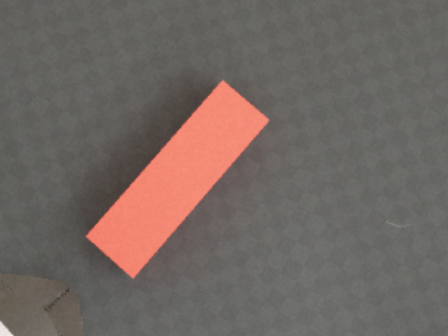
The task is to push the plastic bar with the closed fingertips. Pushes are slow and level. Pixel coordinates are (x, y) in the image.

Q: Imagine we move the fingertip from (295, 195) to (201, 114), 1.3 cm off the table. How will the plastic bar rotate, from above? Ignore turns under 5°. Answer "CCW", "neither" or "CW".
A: CCW
